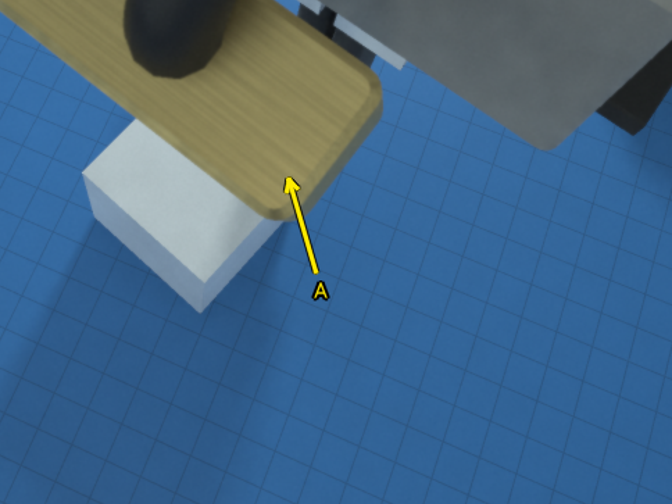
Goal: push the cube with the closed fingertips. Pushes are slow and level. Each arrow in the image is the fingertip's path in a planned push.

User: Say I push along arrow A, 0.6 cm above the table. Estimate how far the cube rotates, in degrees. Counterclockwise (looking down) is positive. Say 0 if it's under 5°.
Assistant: 28
